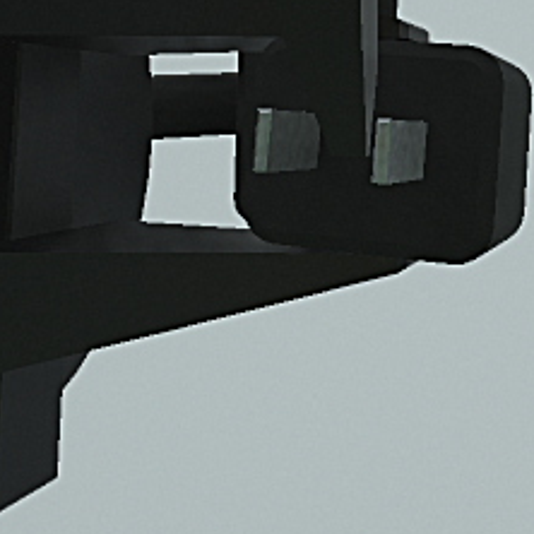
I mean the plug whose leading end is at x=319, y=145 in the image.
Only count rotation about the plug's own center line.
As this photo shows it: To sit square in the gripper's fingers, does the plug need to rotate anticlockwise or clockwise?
Anticlockwise
